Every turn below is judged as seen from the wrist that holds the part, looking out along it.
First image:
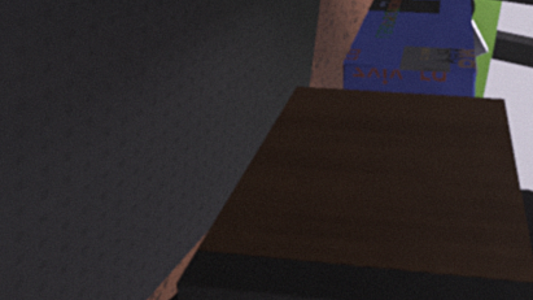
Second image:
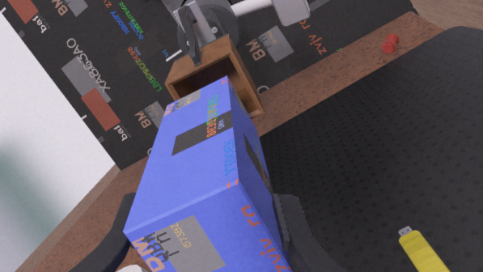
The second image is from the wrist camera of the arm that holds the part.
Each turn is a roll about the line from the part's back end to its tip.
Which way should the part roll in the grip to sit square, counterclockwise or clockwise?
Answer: clockwise
